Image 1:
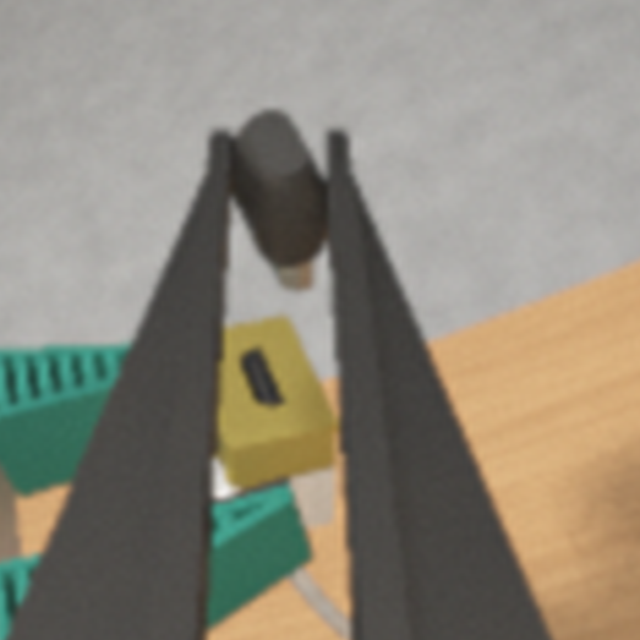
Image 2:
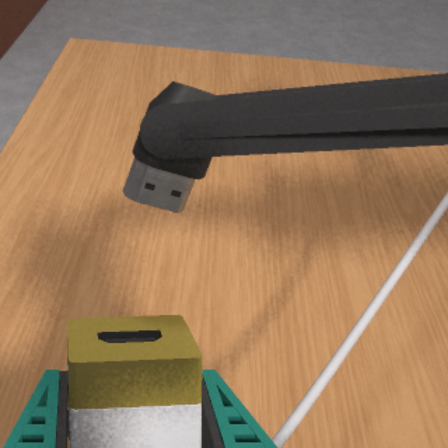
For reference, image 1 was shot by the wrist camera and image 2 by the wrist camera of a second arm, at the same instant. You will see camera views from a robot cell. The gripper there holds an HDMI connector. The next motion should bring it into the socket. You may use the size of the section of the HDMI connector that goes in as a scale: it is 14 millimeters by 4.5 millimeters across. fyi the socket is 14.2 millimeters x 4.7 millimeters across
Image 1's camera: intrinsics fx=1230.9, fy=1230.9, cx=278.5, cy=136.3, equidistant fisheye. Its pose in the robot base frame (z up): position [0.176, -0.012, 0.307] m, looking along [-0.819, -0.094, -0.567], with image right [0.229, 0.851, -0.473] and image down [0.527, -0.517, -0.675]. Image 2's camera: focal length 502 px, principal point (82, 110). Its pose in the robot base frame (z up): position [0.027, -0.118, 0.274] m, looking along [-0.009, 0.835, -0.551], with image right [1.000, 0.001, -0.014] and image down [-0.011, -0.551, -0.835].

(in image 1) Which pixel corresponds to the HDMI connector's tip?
(281, 254)

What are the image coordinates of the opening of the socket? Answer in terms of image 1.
(259, 377)

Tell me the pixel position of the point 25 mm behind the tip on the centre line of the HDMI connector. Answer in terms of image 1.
(277, 149)

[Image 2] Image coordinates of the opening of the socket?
(130, 336)

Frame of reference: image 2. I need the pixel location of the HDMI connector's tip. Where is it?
(153, 203)

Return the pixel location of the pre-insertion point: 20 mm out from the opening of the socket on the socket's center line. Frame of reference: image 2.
(129, 248)

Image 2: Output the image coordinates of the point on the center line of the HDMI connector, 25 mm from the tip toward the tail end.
(193, 97)

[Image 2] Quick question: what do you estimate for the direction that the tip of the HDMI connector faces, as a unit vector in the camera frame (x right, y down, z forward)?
[-0.31, 0.93, 0.17]

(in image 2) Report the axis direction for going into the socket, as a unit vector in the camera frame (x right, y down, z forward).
[0.01, 1.00, 0.08]

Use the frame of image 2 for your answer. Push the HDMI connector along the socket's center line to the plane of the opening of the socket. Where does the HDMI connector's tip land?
(153, 330)

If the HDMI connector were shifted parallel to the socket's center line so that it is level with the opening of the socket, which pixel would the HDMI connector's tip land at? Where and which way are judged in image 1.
(282, 398)

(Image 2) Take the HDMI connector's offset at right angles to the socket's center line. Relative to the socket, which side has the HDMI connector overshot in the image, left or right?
Right

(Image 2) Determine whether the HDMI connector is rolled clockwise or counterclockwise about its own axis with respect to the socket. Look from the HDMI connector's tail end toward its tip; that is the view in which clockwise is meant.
Counterclockwise

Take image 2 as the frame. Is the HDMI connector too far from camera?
Yes

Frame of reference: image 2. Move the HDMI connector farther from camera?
No

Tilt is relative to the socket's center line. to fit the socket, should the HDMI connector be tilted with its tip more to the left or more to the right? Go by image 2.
right

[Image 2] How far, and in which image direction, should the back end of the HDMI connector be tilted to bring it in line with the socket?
19° to the left

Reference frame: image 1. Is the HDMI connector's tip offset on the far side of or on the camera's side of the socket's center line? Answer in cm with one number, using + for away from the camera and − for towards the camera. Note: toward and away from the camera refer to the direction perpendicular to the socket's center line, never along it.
-0.48

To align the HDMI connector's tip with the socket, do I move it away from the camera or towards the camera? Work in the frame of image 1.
Away

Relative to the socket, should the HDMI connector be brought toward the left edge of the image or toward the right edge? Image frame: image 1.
It should be brought toward the left edge.

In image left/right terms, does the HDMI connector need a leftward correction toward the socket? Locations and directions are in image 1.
Yes
